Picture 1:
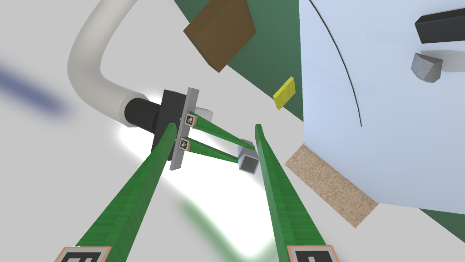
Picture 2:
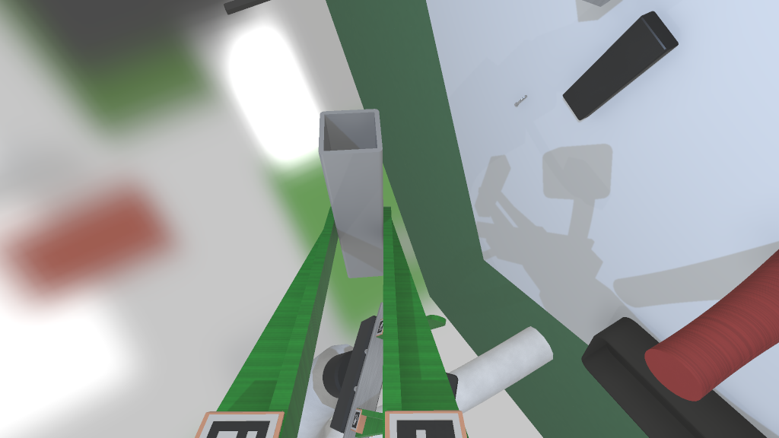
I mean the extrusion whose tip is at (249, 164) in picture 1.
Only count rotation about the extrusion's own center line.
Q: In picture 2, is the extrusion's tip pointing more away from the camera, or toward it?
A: Away
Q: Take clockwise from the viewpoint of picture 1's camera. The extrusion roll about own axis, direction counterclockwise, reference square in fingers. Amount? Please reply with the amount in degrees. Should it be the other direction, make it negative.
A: -4
